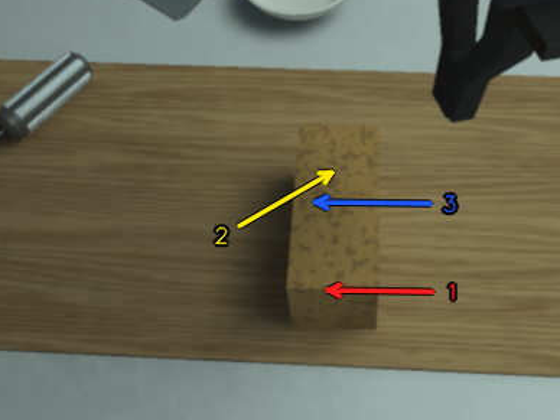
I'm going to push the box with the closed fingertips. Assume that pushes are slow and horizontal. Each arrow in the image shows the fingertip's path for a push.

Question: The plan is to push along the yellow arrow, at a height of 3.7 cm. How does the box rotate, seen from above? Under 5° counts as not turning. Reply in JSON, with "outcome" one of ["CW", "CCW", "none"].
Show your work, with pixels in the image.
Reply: The push goes from (239, 225) to (332, 172).
In the image, it goes mostly right.
The center of mass is at (336, 224). Projected to the push's height, it's at (336, 207).
The push's line passes above the center of mass.
Pushing right, above the center of mass, turns it clockwise.
Answer: {"outcome": "CW"}
